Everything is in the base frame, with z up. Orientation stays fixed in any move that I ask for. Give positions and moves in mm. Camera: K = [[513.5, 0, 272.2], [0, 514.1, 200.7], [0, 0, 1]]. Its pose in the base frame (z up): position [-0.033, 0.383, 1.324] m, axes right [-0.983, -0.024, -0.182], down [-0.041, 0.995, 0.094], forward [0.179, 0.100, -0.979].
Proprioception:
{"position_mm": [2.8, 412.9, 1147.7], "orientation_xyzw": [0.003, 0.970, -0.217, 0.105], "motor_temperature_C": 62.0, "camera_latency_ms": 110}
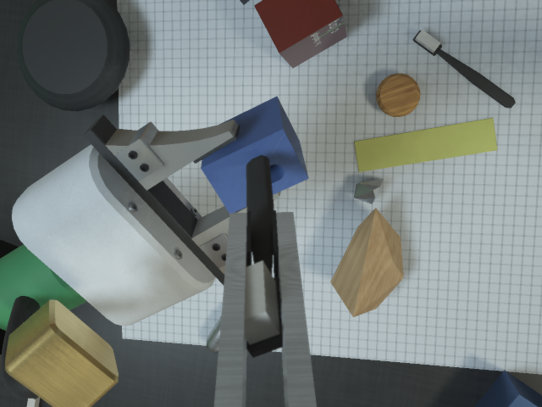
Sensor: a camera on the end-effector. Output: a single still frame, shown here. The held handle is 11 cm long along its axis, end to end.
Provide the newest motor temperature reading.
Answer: 62.0 C
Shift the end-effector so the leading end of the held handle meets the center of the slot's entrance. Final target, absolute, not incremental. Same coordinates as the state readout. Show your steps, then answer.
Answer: Now at [2.8, 412.9, 1147.7]
Move by [-3.6, 7.7, -7.8]
x: 2.8 - 3.6 = -0.8
y: 412.9 + 7.7 = 420.6
z: 1147.7 - 7.8 = 1139.9
Answer: [-0.8, 420.6, 1139.9]
